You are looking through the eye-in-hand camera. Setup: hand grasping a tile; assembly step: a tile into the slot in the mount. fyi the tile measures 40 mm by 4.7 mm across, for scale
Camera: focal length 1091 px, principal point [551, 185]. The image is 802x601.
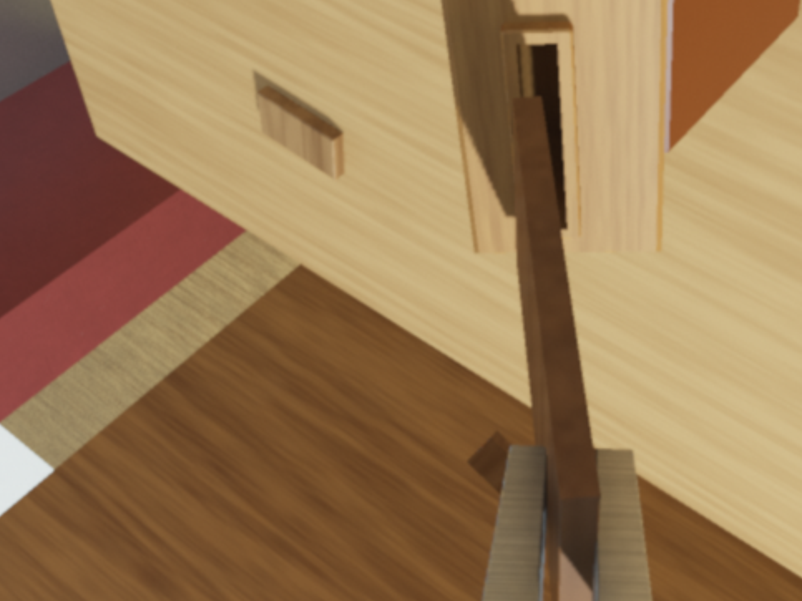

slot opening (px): [543, 143]
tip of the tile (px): [527, 184]
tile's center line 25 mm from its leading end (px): [540, 290]
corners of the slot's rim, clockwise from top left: [516, 44], [557, 43], [567, 229], [531, 230]
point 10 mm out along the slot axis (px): [541, 180]
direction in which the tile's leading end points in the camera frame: [-0.10, -0.68, 0.72]
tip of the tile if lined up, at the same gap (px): [542, 162]
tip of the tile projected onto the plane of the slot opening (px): [529, 166]
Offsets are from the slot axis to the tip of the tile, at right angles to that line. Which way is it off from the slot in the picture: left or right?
Left
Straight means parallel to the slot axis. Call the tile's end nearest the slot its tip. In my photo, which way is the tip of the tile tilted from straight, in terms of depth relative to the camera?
Toward the camera
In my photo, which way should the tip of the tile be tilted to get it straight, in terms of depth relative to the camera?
Away from the camera
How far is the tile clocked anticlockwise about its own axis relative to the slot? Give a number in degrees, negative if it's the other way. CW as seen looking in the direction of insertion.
-3
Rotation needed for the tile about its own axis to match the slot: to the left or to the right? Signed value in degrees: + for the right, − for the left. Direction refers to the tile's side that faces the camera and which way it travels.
-3
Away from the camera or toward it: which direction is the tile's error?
Away from the camera.
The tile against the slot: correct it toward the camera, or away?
toward the camera
